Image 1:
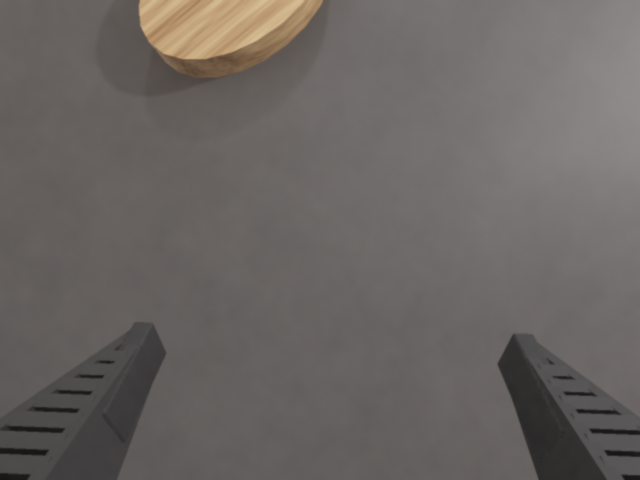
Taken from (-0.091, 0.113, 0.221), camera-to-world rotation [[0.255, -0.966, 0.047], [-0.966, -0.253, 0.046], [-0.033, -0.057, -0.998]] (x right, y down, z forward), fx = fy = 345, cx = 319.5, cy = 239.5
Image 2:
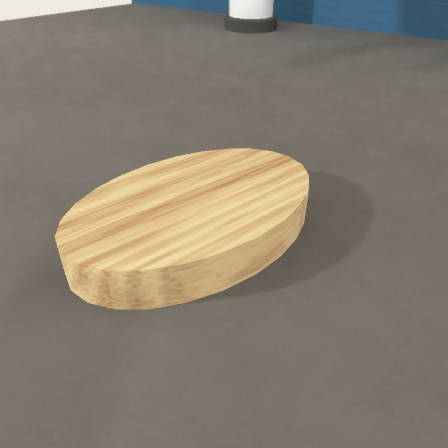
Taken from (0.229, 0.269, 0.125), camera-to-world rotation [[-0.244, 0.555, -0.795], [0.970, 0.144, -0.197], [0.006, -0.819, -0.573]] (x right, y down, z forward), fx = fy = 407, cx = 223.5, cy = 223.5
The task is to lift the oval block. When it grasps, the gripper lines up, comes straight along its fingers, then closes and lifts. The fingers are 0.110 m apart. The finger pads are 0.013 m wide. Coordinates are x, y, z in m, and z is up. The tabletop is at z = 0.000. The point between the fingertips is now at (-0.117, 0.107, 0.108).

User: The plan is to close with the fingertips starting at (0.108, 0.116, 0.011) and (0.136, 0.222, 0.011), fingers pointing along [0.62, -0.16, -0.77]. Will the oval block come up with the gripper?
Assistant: No.

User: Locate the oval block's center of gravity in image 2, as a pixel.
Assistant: (196, 213)
